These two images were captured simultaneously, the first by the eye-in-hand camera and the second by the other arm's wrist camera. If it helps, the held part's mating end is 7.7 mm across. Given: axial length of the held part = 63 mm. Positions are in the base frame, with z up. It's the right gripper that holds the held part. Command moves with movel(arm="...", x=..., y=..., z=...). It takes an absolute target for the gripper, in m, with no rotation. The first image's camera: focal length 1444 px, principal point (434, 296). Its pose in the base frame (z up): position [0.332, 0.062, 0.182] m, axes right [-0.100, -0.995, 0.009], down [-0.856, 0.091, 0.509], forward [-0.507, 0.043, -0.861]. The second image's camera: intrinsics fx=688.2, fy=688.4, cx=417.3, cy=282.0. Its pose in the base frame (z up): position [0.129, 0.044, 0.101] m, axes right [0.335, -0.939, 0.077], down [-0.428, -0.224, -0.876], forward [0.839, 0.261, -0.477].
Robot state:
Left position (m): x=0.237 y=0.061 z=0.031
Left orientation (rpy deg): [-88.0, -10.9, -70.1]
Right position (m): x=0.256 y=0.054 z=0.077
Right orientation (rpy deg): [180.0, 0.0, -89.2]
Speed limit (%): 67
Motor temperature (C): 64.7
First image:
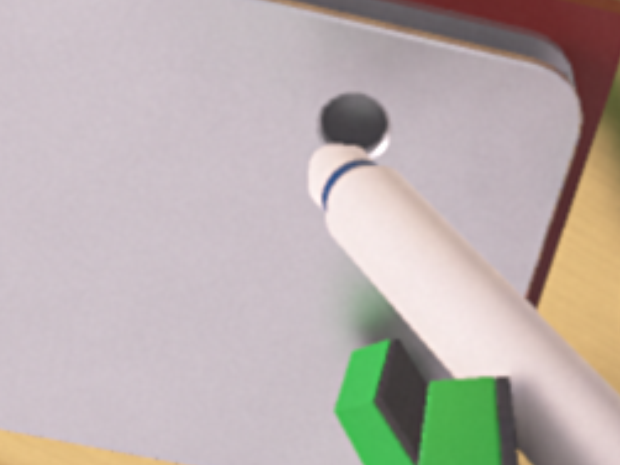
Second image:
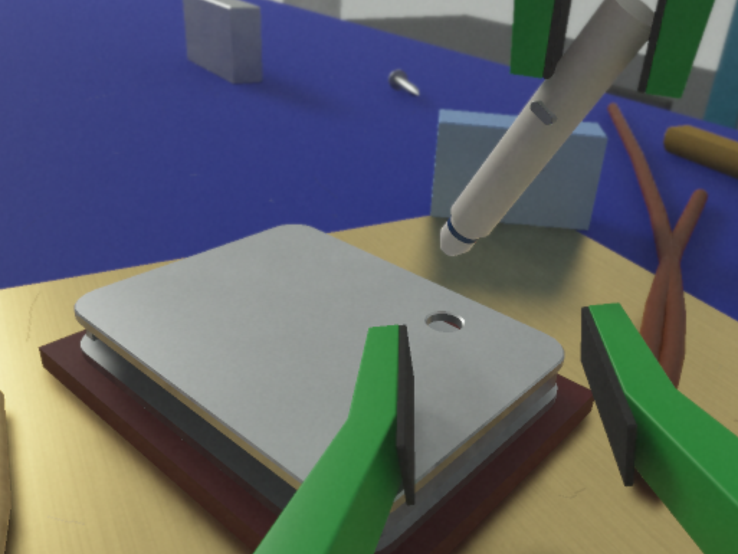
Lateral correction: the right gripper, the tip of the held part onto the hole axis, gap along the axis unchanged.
movel(arm="right", x=0.253, y=0.052, z=0.077)
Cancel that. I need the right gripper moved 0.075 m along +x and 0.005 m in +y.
movel(arm="right", x=0.331, y=0.059, z=0.077)
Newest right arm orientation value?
[180.0, 0.0, -89.2]
